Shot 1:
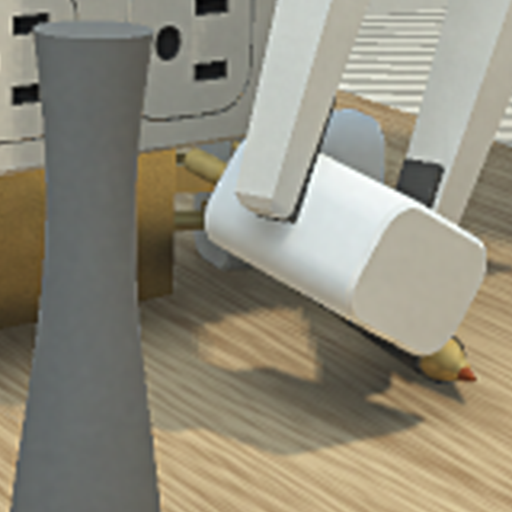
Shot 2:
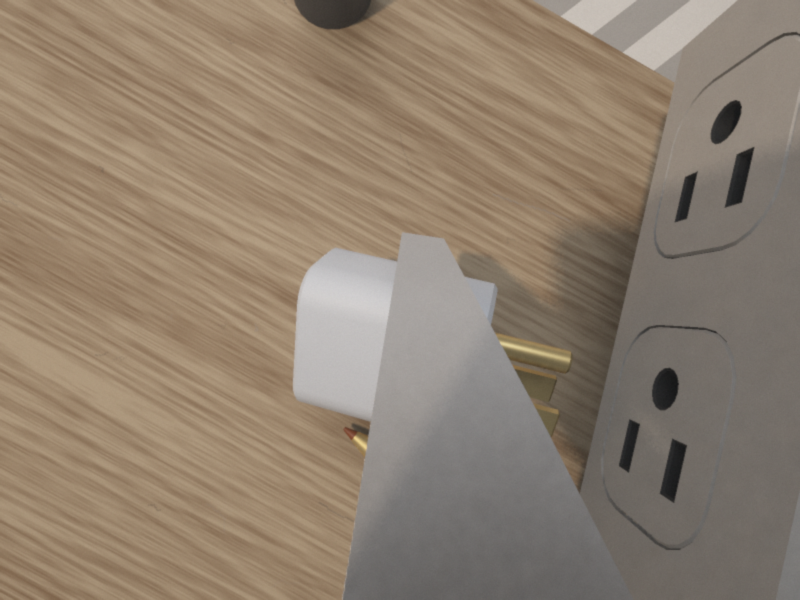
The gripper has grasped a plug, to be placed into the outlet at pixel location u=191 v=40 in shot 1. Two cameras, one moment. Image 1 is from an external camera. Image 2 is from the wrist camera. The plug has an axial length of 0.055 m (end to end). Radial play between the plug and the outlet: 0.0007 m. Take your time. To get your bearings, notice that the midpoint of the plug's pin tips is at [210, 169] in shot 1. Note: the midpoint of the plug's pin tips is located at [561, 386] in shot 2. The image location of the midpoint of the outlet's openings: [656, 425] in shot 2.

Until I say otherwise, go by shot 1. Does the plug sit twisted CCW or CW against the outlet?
It sits twisted 28° CW.
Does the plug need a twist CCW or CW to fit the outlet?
It needs a 28° twist CCW.
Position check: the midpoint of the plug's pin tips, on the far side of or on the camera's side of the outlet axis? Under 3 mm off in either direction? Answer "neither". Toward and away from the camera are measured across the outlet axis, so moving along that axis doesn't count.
far side
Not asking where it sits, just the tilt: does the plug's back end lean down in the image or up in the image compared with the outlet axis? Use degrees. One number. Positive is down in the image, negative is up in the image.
11
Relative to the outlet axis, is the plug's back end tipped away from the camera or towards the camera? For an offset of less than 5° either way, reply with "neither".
neither
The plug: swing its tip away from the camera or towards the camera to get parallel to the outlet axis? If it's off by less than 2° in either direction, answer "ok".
away
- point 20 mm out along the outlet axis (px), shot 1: [265, 54]
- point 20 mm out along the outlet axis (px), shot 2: [535, 396]
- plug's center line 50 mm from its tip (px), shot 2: [334, 328]
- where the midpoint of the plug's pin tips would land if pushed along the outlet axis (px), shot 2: [593, 394]
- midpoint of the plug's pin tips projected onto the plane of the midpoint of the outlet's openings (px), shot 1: [185, 163]
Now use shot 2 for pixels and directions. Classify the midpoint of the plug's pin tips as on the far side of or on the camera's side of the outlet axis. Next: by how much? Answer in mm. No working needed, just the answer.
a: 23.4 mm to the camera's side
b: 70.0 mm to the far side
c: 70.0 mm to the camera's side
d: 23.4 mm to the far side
d
